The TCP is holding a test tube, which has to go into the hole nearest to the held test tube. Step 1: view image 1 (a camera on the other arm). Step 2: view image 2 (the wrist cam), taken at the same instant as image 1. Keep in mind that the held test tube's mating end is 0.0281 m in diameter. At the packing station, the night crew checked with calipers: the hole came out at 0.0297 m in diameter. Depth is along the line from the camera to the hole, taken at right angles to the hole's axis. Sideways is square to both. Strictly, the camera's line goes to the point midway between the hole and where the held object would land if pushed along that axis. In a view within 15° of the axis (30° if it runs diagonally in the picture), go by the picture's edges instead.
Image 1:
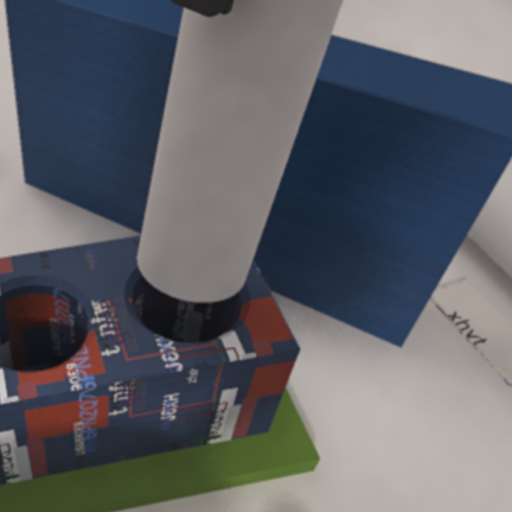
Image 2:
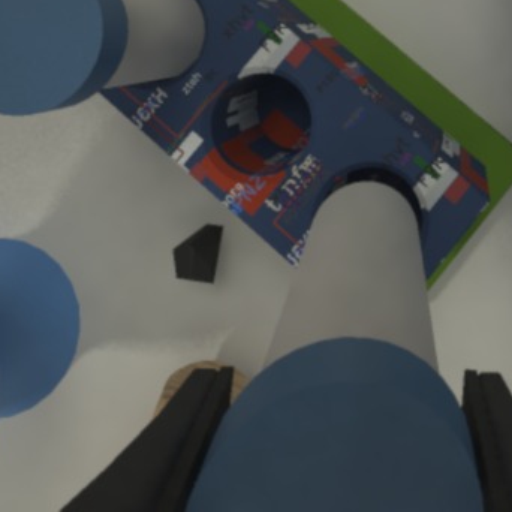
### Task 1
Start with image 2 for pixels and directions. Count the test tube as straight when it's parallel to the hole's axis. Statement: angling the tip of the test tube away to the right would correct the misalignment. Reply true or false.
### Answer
true
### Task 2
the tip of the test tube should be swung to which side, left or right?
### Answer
right
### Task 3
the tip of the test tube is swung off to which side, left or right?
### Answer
left
